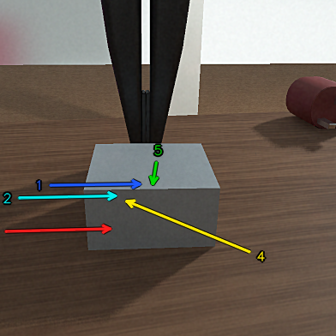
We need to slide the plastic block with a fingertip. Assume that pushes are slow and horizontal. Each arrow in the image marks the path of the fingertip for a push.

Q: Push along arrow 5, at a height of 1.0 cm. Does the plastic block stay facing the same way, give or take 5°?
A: Yes
